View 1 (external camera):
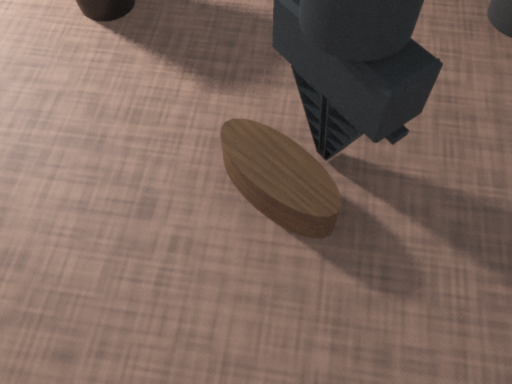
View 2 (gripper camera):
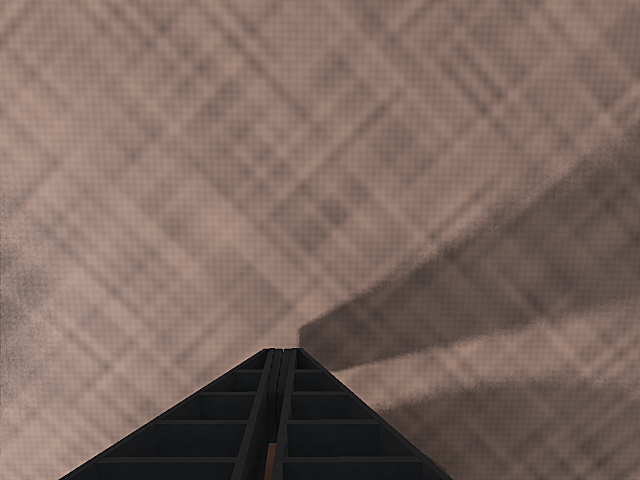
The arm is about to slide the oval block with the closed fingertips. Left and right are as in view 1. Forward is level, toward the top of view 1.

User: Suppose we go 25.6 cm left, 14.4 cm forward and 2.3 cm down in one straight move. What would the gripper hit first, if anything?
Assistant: The table
